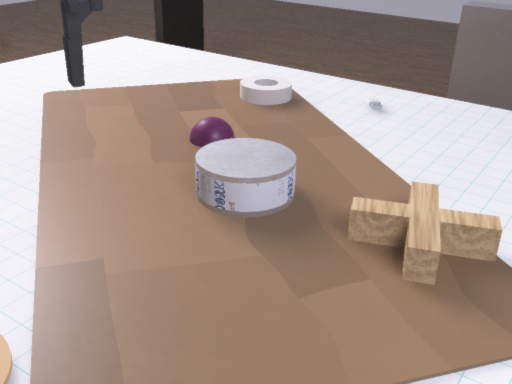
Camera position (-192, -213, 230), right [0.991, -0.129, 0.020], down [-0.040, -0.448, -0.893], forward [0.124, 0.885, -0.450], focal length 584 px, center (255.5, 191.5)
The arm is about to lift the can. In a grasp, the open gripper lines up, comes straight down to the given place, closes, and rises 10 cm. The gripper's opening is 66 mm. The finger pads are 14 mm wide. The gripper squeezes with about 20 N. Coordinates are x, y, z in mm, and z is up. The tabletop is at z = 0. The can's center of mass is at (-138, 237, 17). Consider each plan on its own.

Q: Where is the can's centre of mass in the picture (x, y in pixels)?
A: (245, 175)

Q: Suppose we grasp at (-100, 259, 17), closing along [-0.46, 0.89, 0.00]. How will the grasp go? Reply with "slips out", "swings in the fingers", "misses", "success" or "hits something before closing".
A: slips out

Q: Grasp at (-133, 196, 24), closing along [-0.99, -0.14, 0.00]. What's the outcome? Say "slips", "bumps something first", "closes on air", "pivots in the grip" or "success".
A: slips
